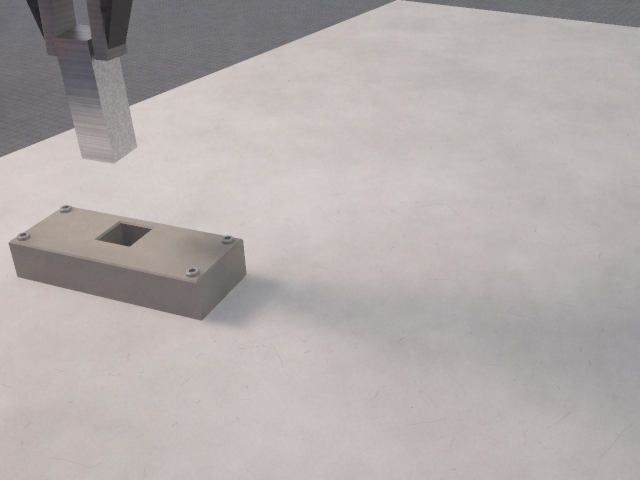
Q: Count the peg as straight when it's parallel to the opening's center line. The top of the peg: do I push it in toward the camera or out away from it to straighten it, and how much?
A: Out away from the camera, 2 degrees
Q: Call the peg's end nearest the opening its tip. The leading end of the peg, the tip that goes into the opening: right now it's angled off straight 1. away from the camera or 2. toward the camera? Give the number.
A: 1
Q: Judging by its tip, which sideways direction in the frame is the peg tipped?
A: Right
